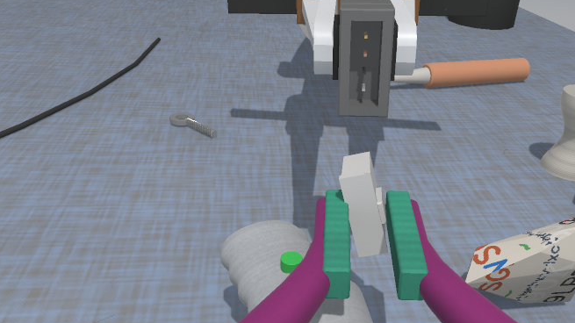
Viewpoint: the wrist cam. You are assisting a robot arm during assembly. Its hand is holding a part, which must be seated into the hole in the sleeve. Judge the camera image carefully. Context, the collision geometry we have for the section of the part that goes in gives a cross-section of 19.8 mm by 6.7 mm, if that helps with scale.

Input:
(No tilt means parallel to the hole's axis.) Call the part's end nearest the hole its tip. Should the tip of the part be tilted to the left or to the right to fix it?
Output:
The tip should be tilted to the left.
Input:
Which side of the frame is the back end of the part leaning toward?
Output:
Left
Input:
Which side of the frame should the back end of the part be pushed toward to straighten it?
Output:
Right
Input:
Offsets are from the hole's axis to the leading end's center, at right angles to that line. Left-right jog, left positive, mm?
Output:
-2.8 mm
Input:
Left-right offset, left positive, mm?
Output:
2.8 mm
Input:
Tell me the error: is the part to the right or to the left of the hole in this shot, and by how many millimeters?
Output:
To the left, 2.8 millimeters
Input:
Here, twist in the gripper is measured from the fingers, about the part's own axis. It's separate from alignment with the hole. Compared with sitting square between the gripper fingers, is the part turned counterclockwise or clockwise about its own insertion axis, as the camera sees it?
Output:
Counterclockwise
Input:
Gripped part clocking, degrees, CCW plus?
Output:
+14°
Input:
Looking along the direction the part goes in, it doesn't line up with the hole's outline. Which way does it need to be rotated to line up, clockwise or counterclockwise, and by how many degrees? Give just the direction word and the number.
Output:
clockwise 14
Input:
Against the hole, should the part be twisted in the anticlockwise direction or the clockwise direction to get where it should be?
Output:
clockwise
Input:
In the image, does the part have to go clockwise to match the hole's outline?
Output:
Yes.
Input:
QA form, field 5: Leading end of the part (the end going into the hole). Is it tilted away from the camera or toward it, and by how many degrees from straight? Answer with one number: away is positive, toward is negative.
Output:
2°
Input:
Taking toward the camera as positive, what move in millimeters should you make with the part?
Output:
31.1 mm
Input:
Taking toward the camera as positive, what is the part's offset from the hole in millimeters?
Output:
-31.1 mm
